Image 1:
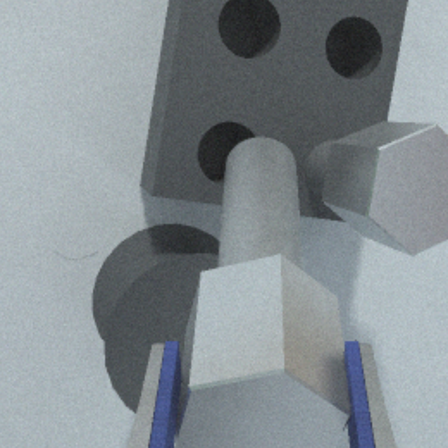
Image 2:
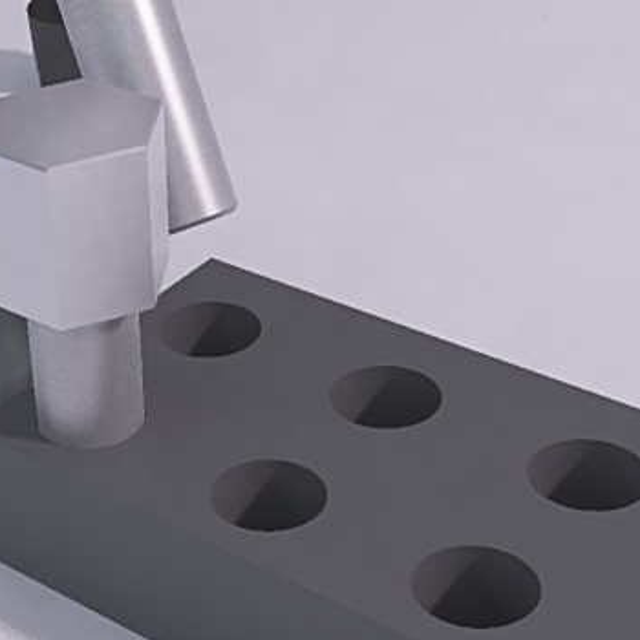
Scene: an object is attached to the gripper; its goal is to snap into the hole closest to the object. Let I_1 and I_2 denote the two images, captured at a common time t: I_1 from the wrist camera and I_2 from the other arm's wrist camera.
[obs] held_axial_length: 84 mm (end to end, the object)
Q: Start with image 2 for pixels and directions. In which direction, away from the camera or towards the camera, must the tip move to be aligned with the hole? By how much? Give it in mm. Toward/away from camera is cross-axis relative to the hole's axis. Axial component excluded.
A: Away, 1.9 mm

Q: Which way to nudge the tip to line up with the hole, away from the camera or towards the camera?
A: Away

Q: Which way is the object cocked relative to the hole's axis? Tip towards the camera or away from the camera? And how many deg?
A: Towards, 28°

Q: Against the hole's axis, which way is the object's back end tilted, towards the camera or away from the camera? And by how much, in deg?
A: Away, 28°
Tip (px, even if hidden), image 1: (260, 165)
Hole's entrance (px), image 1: (229, 153)
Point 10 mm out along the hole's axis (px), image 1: (237, 156)
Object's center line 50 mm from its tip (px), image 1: (260, 293)
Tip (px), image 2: (189, 227)
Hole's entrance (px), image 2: (209, 329)
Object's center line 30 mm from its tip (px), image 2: (135, 63)
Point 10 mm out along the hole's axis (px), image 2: (208, 282)
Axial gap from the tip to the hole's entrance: 22.8 mm
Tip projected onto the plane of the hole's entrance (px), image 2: (193, 335)
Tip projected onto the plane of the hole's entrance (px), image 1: (239, 159)

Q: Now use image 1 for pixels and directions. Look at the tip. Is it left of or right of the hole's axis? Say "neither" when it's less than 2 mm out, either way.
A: Right

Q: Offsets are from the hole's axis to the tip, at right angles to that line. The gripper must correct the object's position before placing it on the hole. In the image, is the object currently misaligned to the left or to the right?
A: To the right
